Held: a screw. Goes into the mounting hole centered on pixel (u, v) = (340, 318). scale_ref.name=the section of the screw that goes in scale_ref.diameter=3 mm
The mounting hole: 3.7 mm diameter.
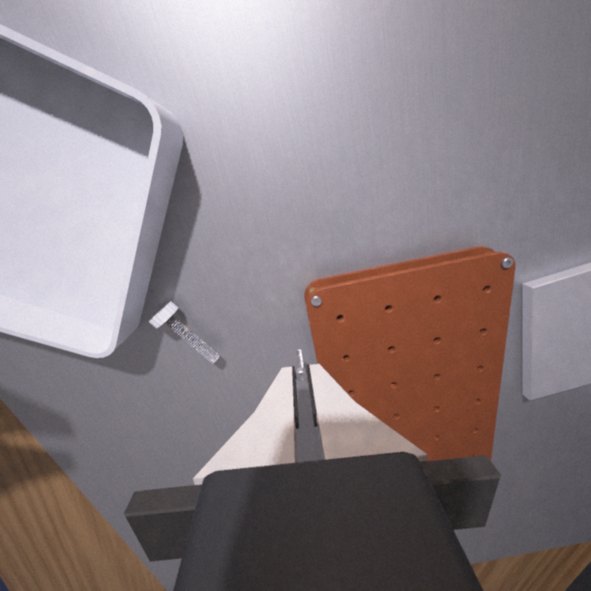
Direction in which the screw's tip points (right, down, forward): [-0.04, -0.38, 0.92]
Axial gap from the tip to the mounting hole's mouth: 1.4 mm
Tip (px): (299, 351)
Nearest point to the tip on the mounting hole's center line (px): (340, 319)
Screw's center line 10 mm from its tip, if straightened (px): (300, 363)
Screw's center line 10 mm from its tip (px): (300, 363)
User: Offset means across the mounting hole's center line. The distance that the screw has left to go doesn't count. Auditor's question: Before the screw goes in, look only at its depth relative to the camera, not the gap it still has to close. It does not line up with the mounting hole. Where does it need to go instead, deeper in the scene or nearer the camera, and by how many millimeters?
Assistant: Nearer the camera, 12.6 mm
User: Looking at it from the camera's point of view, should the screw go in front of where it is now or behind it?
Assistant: front
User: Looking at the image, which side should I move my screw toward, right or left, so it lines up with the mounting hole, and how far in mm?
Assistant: Right, 24.8 mm
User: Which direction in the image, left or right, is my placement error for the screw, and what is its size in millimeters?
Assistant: Left, 24.8 mm
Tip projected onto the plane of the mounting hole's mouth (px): (299, 350)
